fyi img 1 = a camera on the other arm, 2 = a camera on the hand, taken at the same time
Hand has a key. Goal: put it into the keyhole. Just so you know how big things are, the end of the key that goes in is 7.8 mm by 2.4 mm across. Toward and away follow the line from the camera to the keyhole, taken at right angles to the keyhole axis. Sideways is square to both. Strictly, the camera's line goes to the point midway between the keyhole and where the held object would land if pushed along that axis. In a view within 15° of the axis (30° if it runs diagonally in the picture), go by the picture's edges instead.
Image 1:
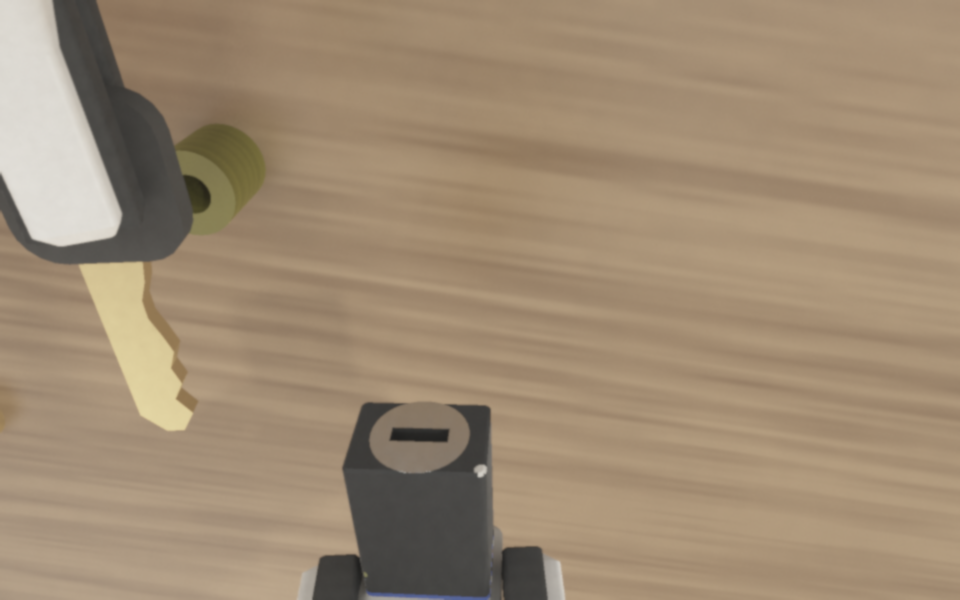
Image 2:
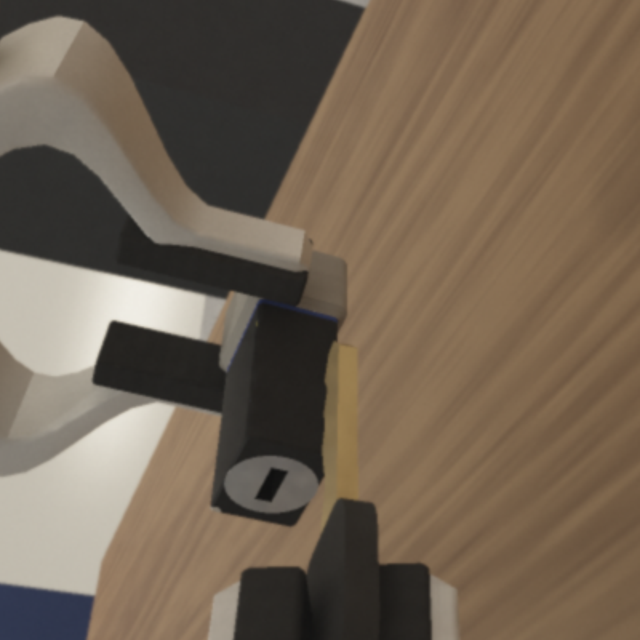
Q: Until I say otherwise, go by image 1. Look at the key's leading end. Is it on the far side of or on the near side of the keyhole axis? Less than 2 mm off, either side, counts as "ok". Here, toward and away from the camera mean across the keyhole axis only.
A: far side
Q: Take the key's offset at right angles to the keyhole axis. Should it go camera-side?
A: Yes.
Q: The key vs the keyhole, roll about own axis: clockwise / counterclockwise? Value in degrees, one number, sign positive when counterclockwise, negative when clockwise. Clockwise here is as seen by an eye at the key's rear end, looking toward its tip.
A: 5
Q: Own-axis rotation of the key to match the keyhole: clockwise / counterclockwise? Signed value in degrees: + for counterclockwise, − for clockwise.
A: -5
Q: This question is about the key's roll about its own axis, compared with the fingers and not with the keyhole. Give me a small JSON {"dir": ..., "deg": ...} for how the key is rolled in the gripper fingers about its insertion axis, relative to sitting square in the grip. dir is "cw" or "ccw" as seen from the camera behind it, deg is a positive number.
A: {"dir": "cw", "deg": 19}
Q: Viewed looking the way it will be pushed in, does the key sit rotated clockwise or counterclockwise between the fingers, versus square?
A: clockwise
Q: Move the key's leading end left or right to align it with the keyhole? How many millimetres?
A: right, 31 mm
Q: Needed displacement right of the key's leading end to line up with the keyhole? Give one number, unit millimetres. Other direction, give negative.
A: 31
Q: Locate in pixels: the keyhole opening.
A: (419, 435)
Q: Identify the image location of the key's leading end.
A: (179, 424)
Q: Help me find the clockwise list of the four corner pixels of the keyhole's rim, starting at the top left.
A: (392, 427), (449, 428), (447, 442), (389, 441)
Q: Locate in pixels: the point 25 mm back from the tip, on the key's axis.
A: (121, 268)
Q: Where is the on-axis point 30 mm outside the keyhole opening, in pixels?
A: (399, 244)
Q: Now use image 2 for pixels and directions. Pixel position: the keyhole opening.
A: (271, 484)
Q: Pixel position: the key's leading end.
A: (340, 349)
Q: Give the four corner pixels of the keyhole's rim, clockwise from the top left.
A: (271, 467), (288, 470), (271, 502), (254, 498)
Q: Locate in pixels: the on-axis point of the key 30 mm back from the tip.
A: (337, 560)
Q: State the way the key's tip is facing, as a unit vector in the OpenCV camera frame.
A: [-0.03, -0.62, 0.79]
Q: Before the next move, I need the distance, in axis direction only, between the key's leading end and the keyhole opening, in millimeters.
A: 2 mm
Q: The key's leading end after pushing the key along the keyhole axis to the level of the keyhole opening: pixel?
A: (340, 336)
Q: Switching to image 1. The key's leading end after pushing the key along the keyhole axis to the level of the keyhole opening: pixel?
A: (183, 436)
